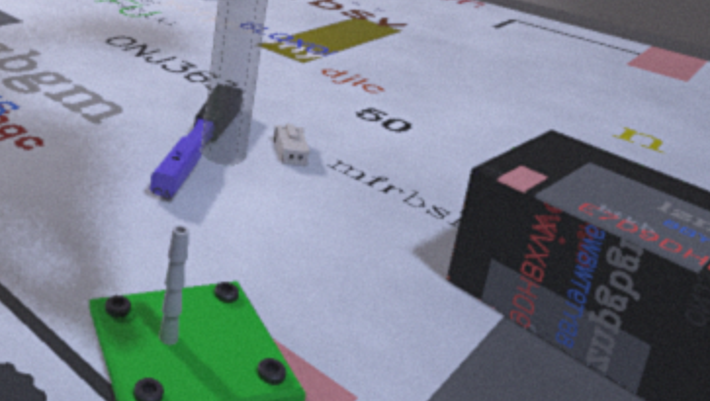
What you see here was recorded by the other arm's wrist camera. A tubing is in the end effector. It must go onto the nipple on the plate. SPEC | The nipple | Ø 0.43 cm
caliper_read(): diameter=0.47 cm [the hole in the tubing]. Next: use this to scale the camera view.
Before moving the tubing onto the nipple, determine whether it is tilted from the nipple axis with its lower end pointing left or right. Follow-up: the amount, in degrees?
0°
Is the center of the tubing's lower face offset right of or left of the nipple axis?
right
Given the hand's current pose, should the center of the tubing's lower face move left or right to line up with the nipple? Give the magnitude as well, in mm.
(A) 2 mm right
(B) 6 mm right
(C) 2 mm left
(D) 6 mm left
D
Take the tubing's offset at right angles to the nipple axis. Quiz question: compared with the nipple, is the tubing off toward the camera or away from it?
Toward it
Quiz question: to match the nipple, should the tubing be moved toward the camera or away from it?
Away from it
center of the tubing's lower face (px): [223, 154]
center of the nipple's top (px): [180, 229]
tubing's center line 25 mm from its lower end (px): [240, 19]
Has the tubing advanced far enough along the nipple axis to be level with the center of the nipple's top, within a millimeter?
no
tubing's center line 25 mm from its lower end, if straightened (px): [240, 19]
